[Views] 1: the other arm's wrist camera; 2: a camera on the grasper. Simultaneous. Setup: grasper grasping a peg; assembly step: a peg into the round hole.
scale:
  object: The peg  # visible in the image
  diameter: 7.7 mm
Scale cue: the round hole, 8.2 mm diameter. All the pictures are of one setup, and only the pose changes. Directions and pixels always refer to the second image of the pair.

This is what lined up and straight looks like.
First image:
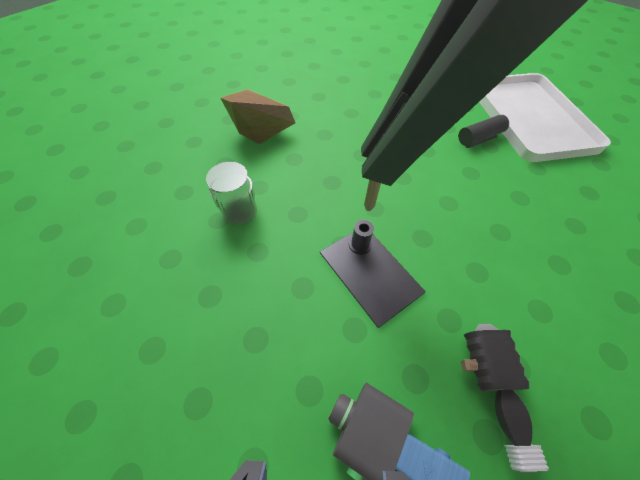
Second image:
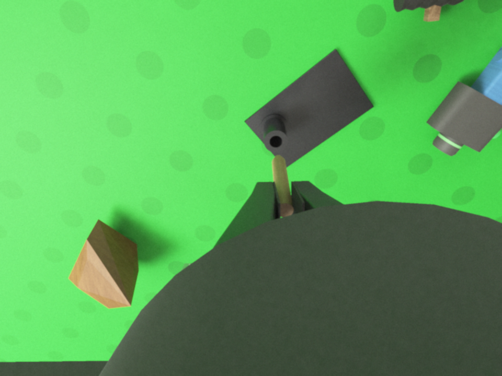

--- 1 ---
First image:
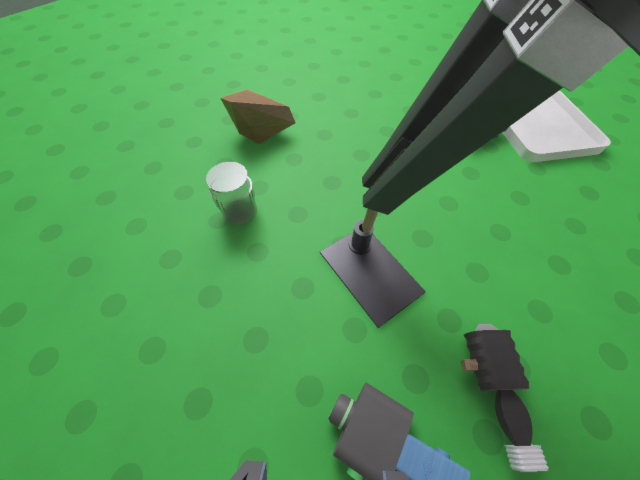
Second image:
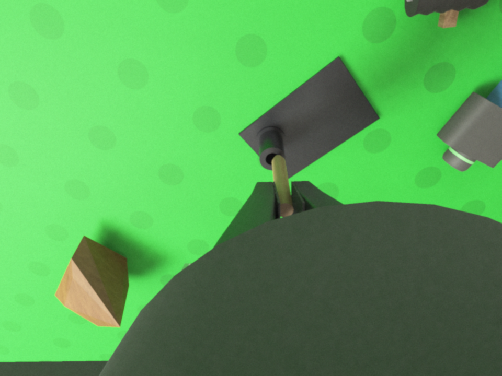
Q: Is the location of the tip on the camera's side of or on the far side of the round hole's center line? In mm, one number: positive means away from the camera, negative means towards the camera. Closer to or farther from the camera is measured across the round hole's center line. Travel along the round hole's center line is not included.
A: -0.9
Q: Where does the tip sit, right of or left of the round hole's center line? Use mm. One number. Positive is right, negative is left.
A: +3.2
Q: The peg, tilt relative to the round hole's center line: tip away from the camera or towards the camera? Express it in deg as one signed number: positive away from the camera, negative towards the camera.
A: +3
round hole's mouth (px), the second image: [272, 159]
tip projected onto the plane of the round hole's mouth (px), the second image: [277, 157]
